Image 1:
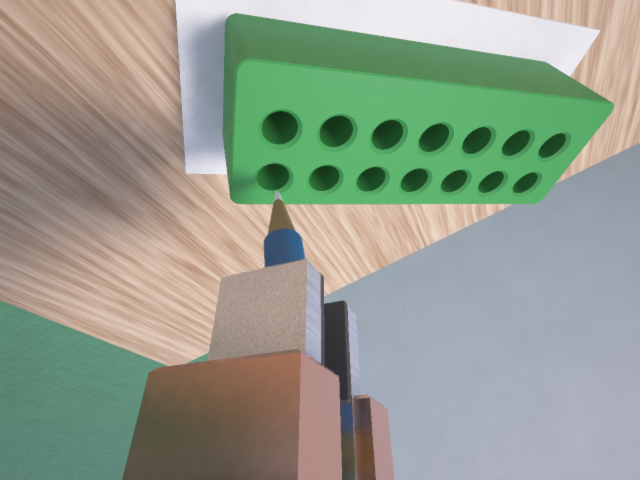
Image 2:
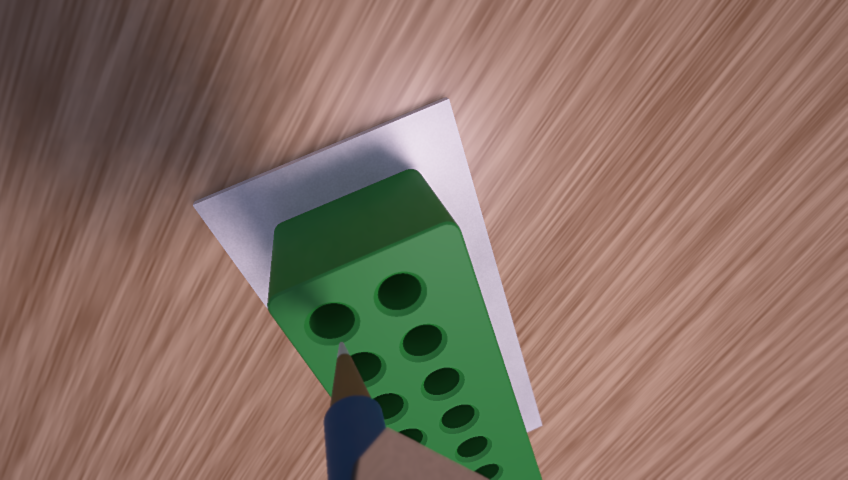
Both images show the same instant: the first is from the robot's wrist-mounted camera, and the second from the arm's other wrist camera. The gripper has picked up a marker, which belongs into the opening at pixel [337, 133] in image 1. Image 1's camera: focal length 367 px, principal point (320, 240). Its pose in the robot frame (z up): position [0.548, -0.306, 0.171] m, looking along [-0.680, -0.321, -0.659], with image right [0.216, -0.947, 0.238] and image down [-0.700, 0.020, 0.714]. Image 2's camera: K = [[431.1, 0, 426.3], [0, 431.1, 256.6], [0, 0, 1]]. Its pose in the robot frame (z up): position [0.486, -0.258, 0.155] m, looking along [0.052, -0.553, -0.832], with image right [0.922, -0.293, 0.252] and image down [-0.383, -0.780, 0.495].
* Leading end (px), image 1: (277, 192)
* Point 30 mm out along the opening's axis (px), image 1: (361, 181)
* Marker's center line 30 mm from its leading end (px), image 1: (283, 245)
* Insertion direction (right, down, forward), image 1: [-0.24, -0.71, 0.66]
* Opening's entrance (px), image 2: (423, 343)
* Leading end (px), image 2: (341, 343)
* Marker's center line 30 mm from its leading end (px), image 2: (354, 423)
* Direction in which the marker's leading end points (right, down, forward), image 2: [-0.26, -0.40, 0.88]
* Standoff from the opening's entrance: 11 mm
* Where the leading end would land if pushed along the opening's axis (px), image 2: (338, 320)
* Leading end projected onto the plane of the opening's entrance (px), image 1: (272, 175)

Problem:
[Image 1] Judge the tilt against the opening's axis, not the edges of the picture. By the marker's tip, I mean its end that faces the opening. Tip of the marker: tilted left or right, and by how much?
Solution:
Right by 3.8°

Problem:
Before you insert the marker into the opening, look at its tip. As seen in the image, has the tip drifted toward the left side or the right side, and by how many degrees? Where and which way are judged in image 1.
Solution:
The right side, 3.8 degrees

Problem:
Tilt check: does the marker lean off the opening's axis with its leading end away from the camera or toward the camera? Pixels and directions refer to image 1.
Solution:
Away

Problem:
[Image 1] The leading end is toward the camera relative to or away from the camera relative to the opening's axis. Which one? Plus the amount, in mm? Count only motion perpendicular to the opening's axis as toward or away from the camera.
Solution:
Away, 7 mm
